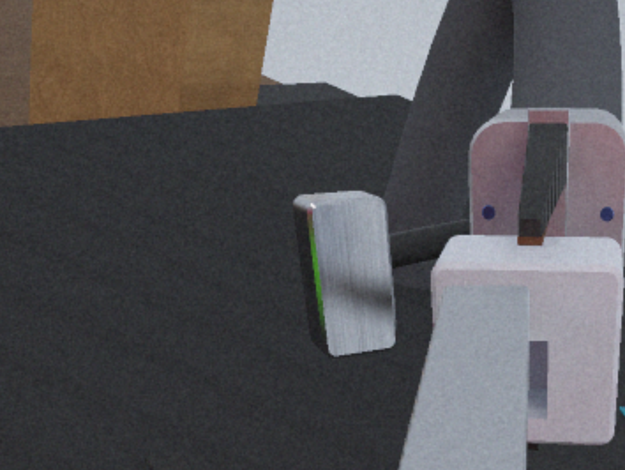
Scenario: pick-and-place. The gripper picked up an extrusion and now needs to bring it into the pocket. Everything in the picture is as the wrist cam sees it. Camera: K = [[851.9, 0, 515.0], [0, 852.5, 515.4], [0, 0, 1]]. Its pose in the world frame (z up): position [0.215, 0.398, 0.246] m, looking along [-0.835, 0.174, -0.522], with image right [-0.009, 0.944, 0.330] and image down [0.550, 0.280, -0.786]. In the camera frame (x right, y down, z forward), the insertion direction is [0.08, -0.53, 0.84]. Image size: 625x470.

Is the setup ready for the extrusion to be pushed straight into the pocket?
No. Tilt the extrusion's back end 4° left, pivoting on its leading end. Shift the extrusion 8 mm right and 18 mm away from the camera. Then push it straight in.
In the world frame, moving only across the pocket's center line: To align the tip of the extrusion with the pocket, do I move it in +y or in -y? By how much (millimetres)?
9 mm +y
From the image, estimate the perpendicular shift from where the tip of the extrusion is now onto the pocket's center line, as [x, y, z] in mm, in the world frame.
[0.6, 9.4, -17.4]
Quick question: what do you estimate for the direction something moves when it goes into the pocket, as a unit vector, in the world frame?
[-1.00, 0.07, 0.01]
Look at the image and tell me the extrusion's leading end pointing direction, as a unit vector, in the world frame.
[-1.00, 0.00, 0.03]
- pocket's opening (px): [505, 380]
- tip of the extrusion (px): [487, 326]
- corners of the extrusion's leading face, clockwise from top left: [442, 285], [529, 285], [528, 365], [447, 364]
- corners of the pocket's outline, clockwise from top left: [463, 339], [548, 341], [546, 419], [466, 416]
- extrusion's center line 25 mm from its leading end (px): [481, 372]
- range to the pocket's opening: 22.7 cm
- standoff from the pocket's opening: 14 mm
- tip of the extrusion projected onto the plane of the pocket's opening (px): [492, 307]
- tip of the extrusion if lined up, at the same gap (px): [501, 401]
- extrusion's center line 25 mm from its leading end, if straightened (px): [474, 366]
